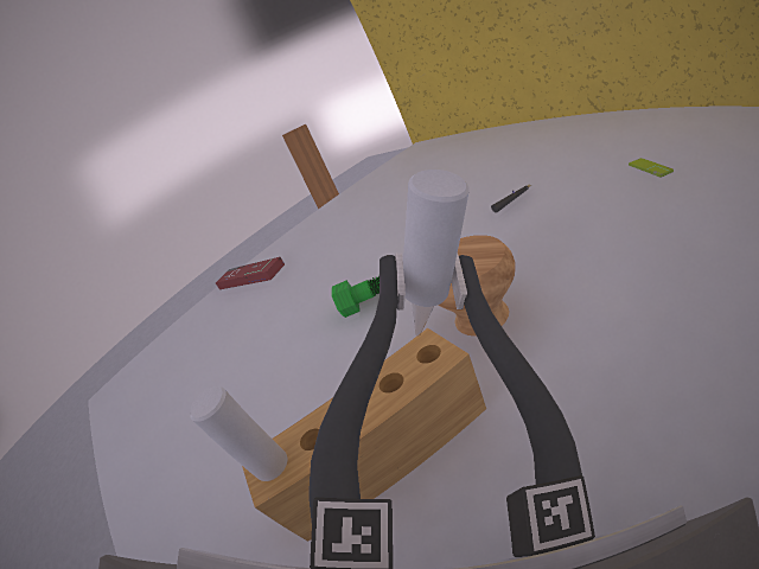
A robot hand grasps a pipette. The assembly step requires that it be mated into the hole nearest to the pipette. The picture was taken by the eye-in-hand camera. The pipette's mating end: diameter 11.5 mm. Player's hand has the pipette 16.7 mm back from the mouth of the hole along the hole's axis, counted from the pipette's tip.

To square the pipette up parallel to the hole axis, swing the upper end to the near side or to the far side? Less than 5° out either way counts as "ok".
Far side
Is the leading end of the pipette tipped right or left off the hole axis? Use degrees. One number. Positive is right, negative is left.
-18.7
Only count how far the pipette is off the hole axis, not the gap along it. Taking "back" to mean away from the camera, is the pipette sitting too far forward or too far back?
too far forward
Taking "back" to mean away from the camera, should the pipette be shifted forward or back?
back
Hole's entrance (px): (428, 353)
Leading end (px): (417, 334)
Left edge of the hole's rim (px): (416, 359)
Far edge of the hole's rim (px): (425, 346)
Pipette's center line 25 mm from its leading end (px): (424, 295)
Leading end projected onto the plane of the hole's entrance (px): (429, 360)
